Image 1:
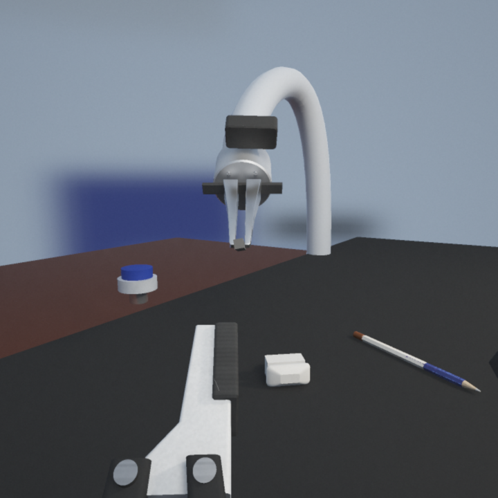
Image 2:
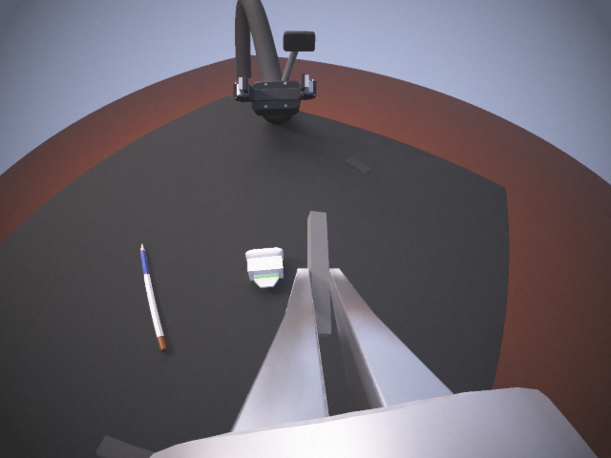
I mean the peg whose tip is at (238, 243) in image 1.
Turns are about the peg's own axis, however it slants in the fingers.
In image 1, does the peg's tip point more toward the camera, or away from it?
Toward
